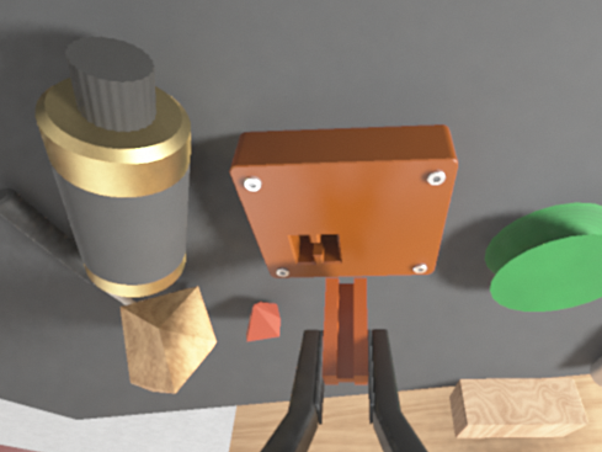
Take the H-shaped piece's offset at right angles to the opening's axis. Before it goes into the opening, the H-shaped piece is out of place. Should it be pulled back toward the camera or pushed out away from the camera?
Pulled back
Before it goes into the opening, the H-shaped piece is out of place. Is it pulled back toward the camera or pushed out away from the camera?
Pushed out
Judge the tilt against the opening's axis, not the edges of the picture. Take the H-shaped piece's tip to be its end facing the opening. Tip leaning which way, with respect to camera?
Toward the camera.
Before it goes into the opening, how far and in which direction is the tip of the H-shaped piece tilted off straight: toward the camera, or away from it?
6.6° toward the camera
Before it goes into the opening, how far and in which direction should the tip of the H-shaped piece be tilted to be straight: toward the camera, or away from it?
6.6° away from the camera
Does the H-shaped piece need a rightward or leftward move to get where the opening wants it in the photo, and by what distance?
Leftward, 11 mm
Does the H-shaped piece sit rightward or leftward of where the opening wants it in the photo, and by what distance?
Rightward, 11 mm
